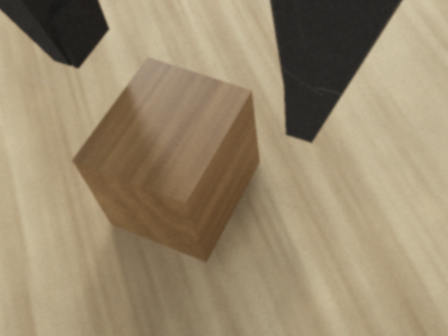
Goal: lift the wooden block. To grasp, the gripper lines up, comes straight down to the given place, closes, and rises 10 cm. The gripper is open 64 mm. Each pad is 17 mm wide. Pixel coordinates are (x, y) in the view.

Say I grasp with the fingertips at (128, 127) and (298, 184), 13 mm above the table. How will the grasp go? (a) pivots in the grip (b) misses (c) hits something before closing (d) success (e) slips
d
